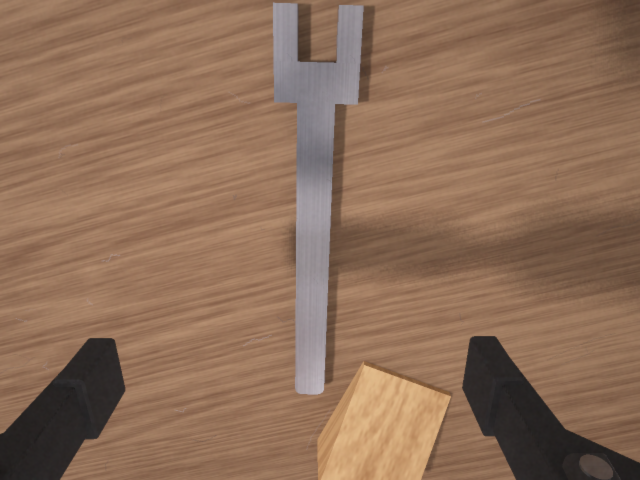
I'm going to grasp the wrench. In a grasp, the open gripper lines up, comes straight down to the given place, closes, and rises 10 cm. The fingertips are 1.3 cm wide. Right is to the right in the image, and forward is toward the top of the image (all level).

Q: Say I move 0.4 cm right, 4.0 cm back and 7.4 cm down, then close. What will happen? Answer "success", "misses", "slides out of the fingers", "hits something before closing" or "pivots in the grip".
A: success
